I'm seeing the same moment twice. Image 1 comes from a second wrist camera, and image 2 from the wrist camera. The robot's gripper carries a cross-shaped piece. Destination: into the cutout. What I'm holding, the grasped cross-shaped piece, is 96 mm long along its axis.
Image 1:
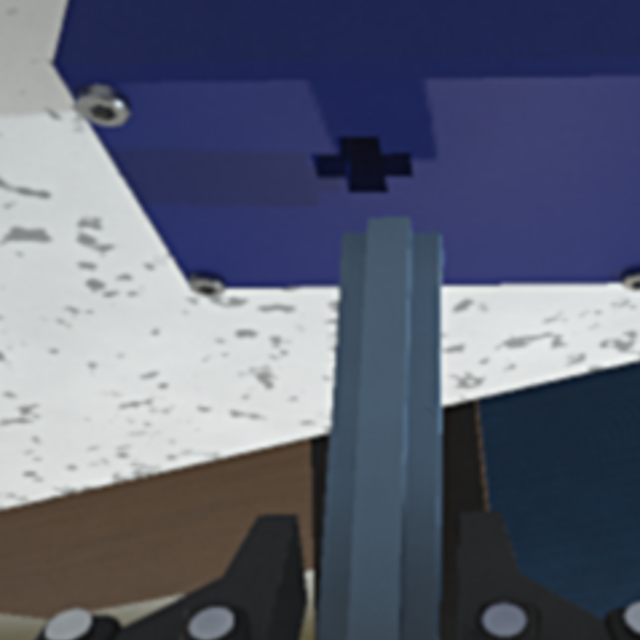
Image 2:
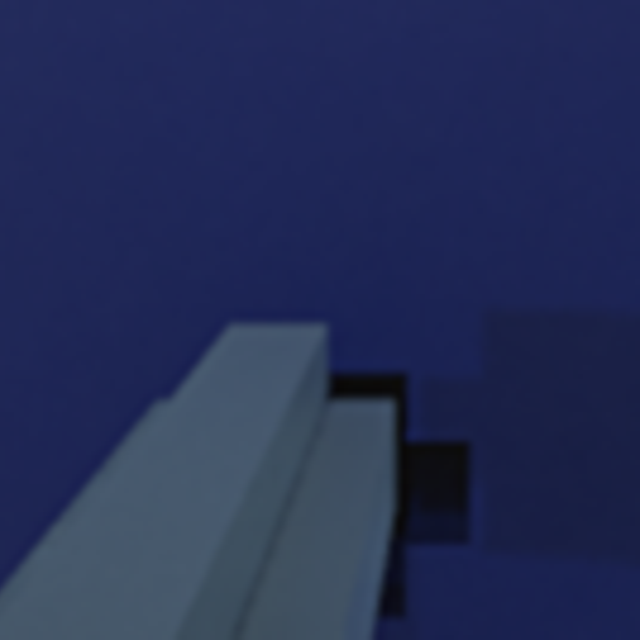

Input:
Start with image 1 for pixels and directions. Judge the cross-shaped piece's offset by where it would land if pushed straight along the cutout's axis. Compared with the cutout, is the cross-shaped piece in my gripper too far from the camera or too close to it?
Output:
It's too far from the camera.

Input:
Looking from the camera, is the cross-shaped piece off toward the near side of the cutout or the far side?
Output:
Far side

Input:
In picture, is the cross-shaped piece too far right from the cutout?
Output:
Yes
